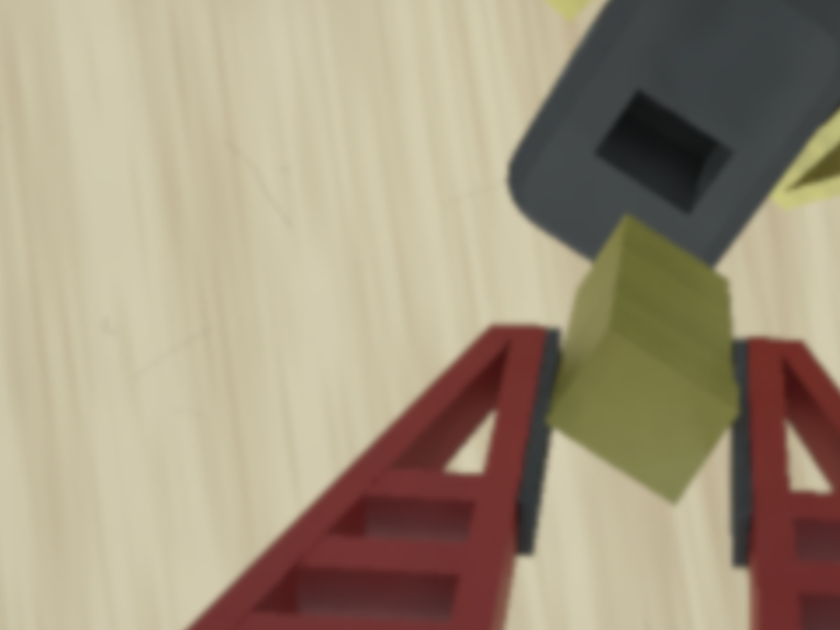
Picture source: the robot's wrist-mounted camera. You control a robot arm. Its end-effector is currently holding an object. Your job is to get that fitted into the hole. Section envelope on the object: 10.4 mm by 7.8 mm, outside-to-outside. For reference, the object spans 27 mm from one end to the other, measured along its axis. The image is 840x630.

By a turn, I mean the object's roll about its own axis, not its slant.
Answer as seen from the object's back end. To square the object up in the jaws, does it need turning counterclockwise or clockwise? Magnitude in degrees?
30 deg counterclockwise

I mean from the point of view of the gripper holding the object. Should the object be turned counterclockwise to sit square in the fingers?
yes

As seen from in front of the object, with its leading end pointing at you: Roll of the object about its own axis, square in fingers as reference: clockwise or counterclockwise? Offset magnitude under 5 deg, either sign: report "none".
counterclockwise

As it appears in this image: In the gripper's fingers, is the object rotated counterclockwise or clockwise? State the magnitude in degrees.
30 deg clockwise
